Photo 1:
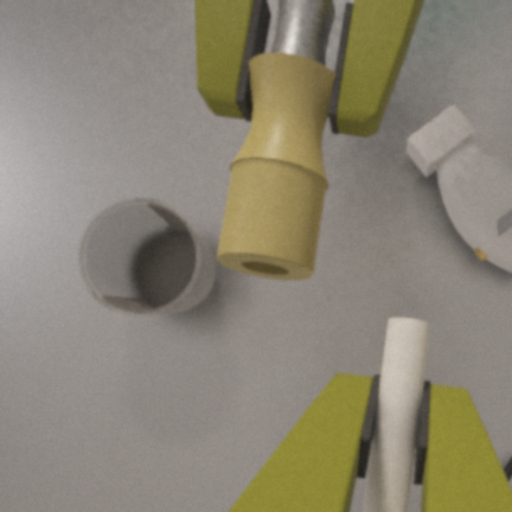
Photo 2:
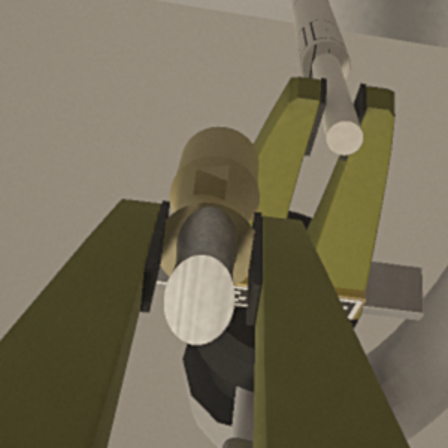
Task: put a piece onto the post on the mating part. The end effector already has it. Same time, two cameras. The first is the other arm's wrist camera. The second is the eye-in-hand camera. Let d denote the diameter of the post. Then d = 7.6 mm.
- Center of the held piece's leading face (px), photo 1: (265, 268)
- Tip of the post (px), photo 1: (409, 322)
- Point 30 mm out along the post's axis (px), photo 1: (429, 165)
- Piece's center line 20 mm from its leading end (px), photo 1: (283, 157)
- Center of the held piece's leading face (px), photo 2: (220, 162)
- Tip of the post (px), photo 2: (344, 138)
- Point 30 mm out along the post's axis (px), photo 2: (361, 204)
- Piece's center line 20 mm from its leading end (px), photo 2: (213, 207)
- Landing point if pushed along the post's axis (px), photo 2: (221, 153)
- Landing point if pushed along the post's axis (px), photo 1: (261, 296)

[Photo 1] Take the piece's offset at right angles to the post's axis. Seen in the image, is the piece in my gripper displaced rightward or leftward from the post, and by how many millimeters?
Leftward, 25.8 mm

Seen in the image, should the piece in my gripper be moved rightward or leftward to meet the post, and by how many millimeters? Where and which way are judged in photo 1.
Rightward, 25.8 mm

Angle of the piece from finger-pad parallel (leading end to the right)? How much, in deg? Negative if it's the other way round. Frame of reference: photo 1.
0.6

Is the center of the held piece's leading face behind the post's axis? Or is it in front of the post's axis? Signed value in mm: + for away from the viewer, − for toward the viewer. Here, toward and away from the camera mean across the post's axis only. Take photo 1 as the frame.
-4.3

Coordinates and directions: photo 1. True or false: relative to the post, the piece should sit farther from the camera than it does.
True

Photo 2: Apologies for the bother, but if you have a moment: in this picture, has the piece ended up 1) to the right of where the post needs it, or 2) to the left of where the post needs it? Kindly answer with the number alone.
2

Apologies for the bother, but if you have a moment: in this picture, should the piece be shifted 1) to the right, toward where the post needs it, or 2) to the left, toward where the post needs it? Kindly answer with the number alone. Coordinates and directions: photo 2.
1
